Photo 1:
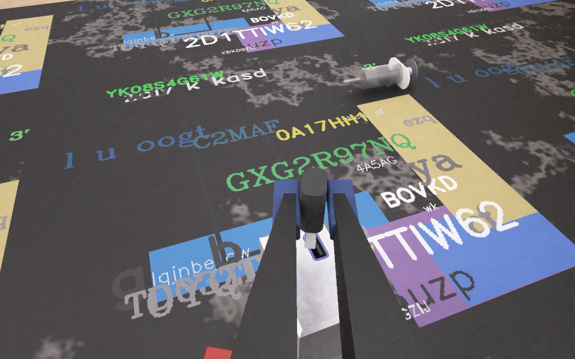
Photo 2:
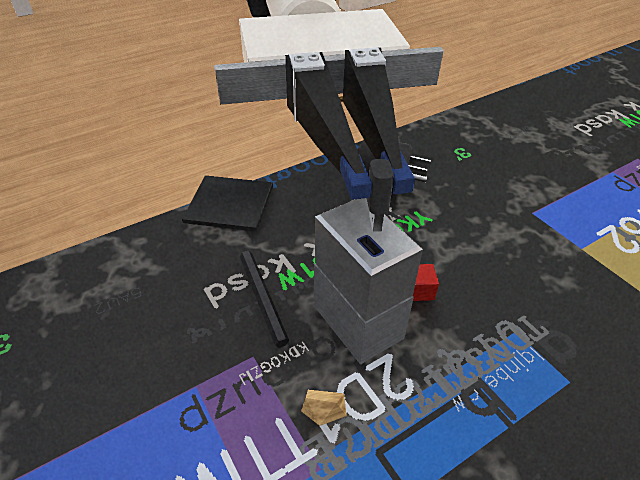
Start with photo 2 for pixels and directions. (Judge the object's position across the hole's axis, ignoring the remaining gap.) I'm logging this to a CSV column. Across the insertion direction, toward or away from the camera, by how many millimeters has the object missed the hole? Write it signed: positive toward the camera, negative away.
-4.3
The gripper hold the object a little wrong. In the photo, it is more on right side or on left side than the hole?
Right side
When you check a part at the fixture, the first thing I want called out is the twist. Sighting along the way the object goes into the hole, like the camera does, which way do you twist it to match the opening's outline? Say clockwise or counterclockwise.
counterclockwise
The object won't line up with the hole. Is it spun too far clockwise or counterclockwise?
It's spun 28.6° too far clockwise.
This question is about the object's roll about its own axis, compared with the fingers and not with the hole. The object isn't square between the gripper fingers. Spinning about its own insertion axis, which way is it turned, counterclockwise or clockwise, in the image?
clockwise
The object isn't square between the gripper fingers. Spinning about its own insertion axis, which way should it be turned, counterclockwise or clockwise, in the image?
counterclockwise
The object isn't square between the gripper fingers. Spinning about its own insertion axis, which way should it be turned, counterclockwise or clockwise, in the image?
counterclockwise
